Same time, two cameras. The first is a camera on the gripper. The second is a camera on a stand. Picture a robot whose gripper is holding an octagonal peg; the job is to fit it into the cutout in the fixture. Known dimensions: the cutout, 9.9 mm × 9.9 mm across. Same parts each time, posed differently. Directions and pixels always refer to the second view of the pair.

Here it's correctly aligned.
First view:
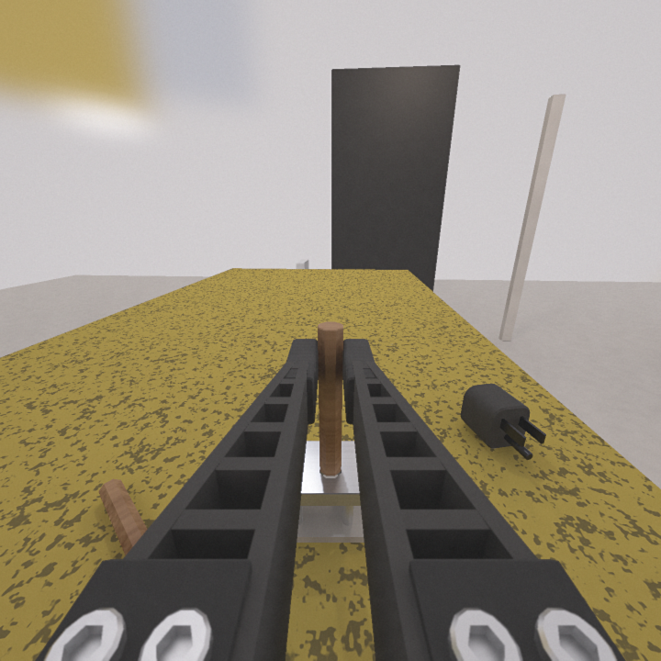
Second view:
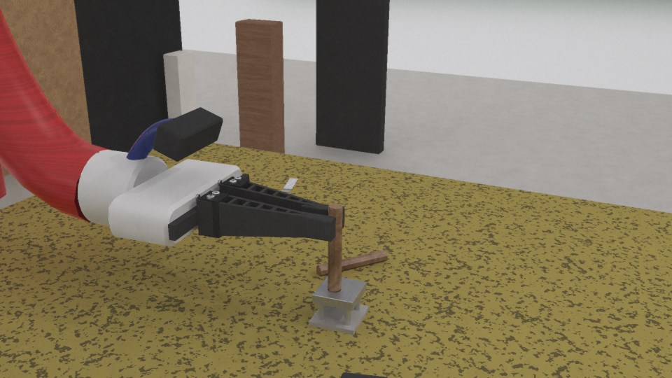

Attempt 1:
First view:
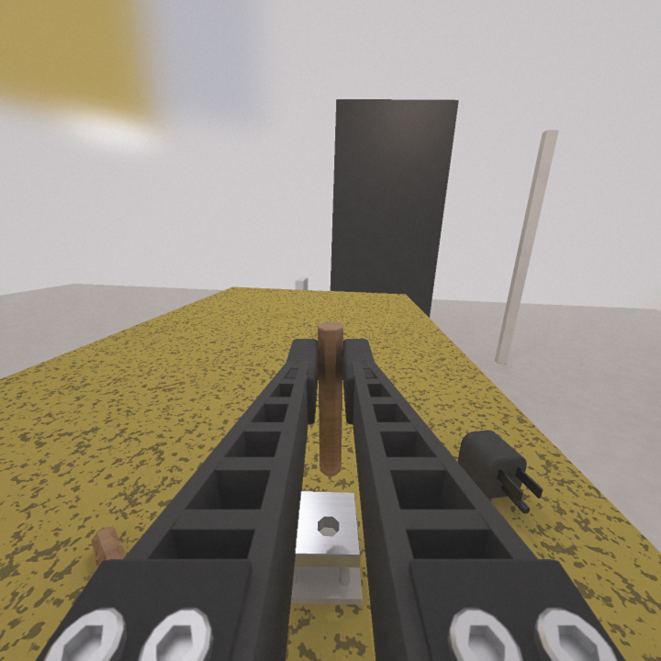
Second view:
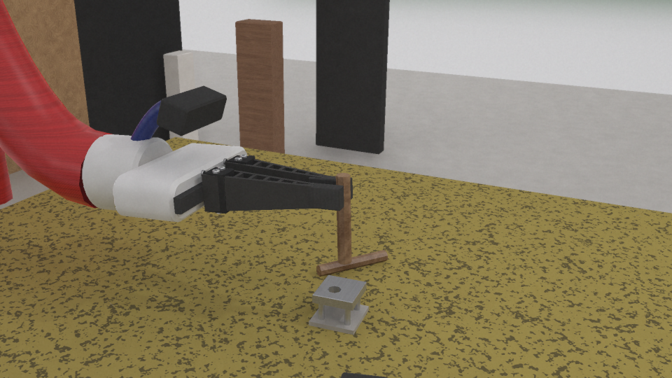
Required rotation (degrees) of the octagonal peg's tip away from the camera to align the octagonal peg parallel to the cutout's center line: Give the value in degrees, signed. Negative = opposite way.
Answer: 3
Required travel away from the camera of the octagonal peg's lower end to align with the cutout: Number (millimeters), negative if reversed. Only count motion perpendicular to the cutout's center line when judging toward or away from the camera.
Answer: 2.8
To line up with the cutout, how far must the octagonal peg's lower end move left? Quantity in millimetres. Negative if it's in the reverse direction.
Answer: 7.6
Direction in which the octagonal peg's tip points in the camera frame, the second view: [0.02, 0.95, 0.31]
